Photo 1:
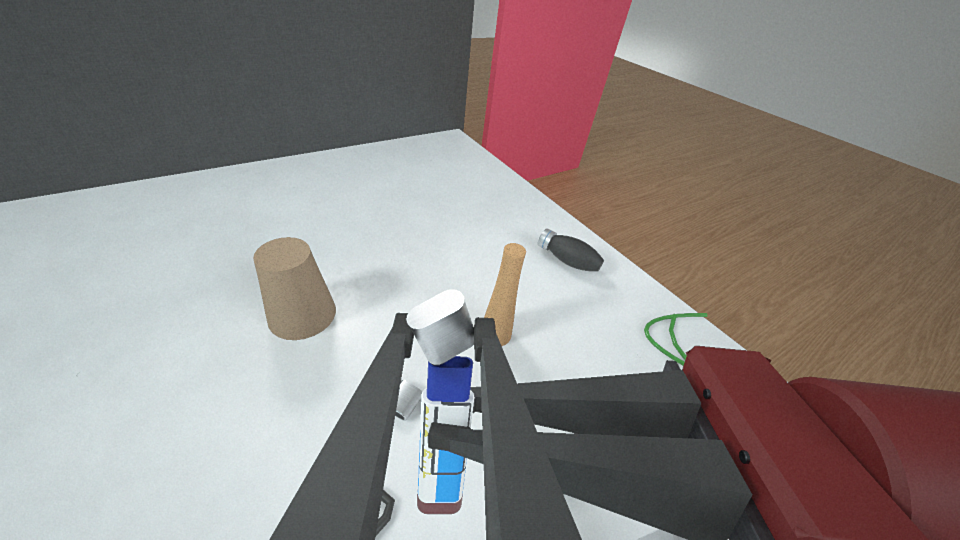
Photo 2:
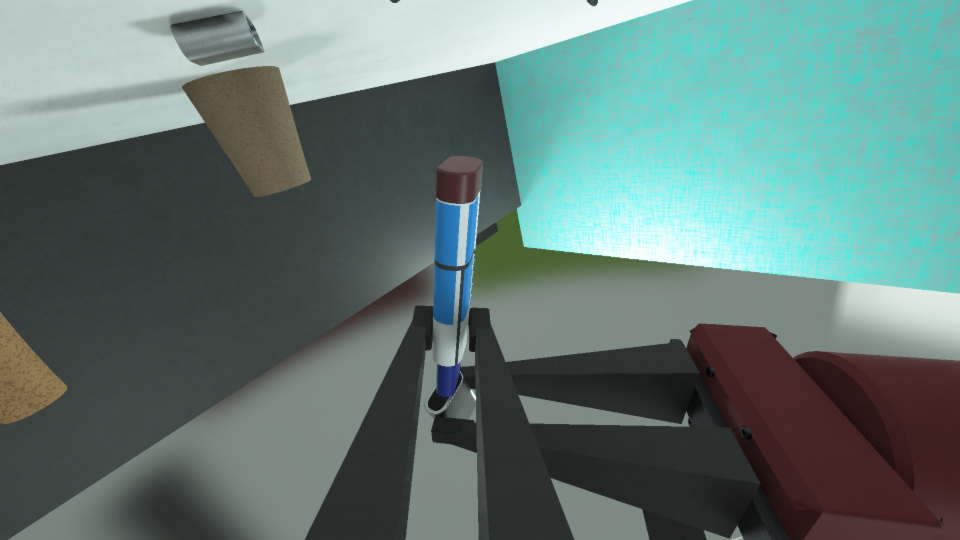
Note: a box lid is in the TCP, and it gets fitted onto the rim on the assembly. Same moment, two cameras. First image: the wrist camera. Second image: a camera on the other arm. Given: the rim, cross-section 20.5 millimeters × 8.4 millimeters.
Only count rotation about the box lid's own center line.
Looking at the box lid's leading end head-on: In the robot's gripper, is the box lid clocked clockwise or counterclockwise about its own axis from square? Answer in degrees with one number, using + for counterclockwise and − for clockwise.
-26.8
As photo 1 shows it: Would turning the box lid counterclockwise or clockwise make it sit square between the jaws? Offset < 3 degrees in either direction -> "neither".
Clockwise
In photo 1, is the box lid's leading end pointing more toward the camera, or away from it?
Away
